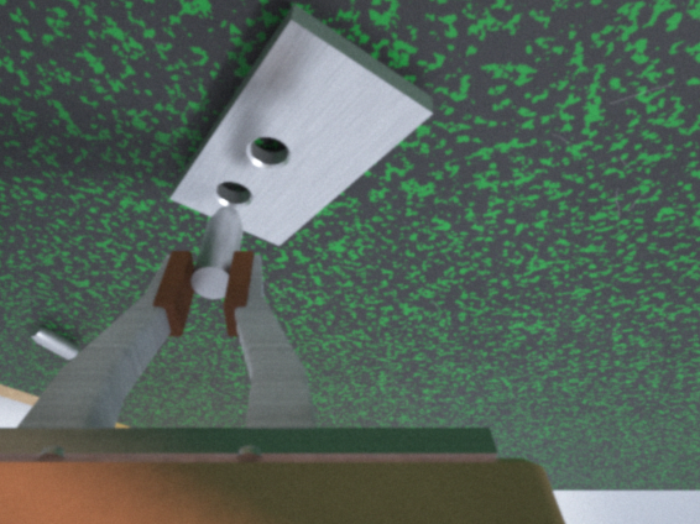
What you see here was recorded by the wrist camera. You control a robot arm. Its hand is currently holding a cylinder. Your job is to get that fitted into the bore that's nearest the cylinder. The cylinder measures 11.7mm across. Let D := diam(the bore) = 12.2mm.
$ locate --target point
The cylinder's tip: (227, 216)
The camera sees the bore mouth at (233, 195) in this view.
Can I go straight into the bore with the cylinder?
Not yet. Tilt the cylinder's tail end 21° further from the camera, pivoting on its tip. Move the cylinder 0.0044 m further from the camera. Then guide it straight in.
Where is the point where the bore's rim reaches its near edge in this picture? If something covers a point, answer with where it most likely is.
(235, 184)
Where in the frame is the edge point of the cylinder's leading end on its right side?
(239, 219)
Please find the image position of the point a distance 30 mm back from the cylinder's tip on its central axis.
(214, 273)
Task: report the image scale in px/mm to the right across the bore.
2.9
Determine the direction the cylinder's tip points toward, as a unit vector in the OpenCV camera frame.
[0.00, -0.63, 0.78]
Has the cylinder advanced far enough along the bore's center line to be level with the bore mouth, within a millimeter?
no
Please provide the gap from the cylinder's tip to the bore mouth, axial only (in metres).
0.0128 m
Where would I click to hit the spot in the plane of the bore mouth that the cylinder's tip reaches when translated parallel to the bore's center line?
(234, 187)
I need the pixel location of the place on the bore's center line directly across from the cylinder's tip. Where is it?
(226, 224)
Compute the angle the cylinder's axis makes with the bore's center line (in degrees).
21°
